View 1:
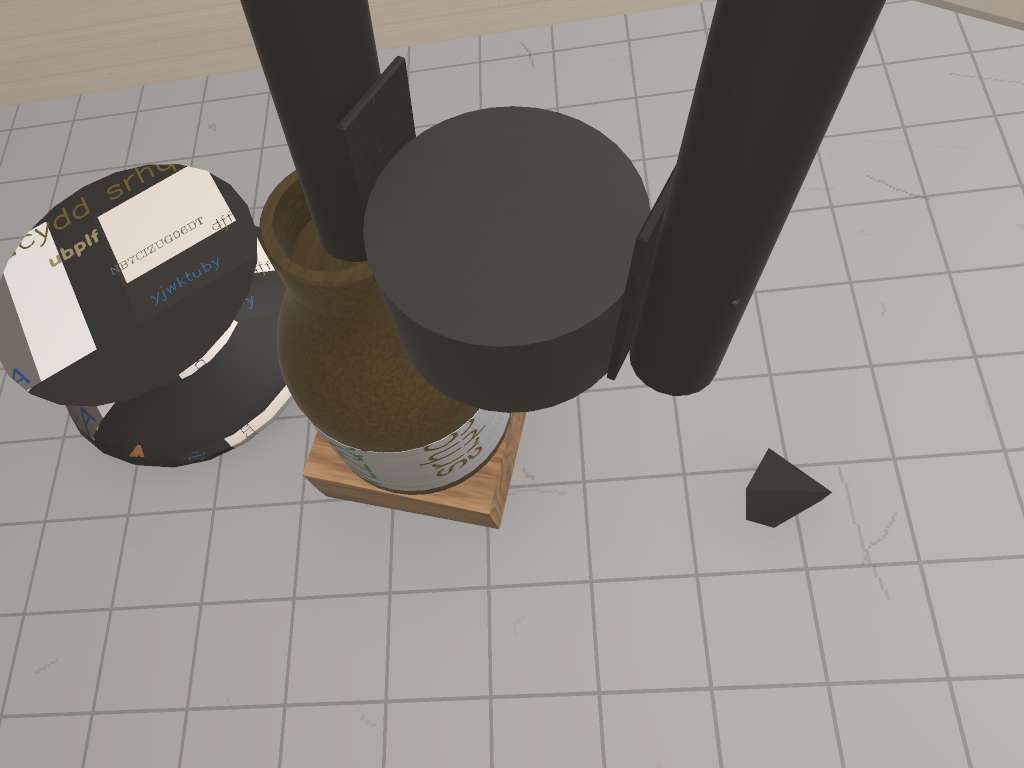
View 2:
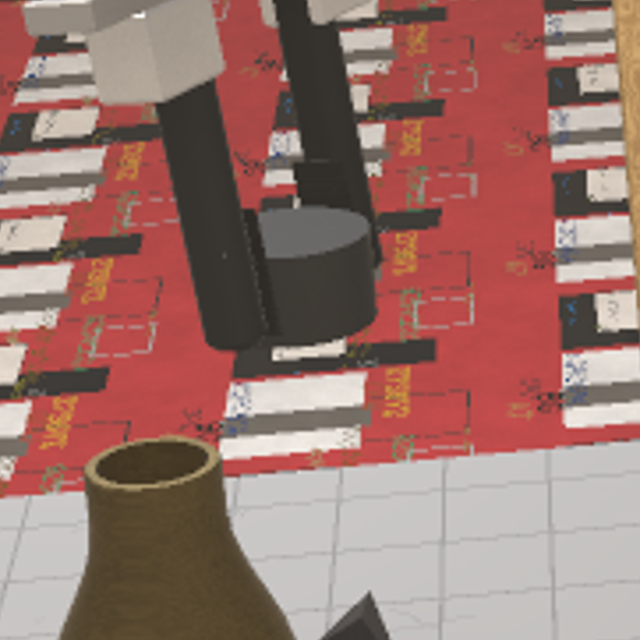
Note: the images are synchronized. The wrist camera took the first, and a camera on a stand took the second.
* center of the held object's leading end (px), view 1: (514, 302)
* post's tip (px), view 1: (336, 216)
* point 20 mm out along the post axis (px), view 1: (298, 130)
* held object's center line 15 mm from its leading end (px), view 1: (507, 235)
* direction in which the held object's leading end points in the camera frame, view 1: [0.05, 0.40, 0.92]
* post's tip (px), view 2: (152, 462)
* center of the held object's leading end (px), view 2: (298, 321)
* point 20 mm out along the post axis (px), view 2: (141, 363)
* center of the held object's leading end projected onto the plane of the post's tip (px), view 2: (305, 395)
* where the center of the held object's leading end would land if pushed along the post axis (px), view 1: (519, 354)
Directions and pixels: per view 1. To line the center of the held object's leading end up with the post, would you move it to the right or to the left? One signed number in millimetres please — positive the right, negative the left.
-21
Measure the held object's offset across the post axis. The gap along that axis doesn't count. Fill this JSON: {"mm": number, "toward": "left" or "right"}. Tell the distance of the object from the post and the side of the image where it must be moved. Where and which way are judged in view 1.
{"mm": 21, "toward": "left"}
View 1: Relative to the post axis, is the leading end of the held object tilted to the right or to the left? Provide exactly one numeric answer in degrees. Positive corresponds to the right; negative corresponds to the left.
0
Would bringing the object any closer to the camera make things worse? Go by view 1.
Yes
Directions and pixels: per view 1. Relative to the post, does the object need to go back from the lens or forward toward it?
Back from the lens, 34 mm.
